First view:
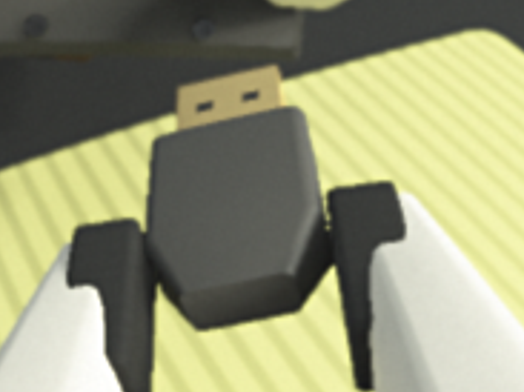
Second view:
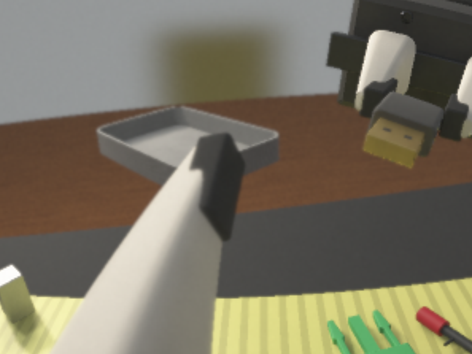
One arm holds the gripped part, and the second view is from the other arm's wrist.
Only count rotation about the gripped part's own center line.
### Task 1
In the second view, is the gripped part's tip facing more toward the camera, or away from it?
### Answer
toward
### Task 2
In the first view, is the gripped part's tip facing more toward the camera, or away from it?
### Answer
away
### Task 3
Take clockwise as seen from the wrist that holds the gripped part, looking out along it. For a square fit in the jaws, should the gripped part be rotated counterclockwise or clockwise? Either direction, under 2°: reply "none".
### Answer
clockwise
